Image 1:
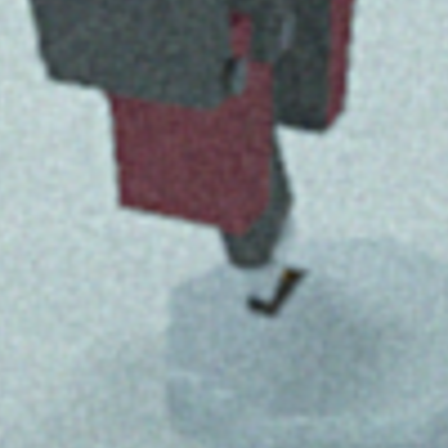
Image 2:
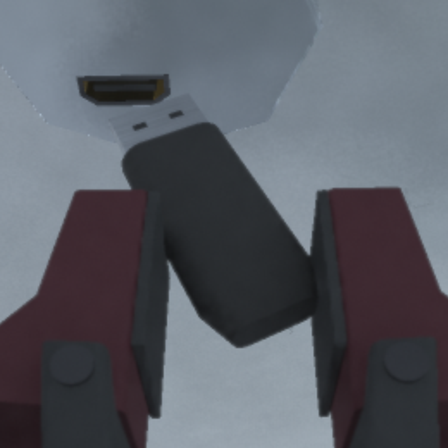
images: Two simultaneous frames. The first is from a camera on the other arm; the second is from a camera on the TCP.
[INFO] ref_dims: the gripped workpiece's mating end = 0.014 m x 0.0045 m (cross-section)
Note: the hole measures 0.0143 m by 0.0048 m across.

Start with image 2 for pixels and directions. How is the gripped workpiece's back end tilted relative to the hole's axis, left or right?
Right

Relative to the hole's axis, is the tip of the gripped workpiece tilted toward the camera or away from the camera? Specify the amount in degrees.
Away, 7°

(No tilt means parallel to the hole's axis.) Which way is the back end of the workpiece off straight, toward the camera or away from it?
Toward the camera, by 7°.

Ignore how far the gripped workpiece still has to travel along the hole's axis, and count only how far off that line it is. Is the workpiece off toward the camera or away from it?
toward

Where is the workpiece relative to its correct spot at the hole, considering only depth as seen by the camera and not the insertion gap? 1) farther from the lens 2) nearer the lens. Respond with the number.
2

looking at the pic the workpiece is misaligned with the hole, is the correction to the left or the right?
to the left
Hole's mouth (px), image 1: [274, 290]
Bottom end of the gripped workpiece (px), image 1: [271, 263]
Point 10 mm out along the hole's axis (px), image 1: [273, 237]
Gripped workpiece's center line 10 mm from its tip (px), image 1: [260, 226]
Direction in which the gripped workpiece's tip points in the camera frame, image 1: [0.14, 0.54, 0.83]
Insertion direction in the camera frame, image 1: [0.00, 0.84, 0.54]
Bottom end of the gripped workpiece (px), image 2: [149, 115]
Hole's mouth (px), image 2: [124, 90]
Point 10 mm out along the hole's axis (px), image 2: [117, 129]
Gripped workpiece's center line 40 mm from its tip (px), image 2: [263, 300]
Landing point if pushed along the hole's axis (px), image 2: [154, 82]
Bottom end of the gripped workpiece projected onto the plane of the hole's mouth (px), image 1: [272, 308]

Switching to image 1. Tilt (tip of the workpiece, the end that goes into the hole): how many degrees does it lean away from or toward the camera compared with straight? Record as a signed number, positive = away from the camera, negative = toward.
24°

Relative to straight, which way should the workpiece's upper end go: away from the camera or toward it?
Its upper end should go away from the camera.
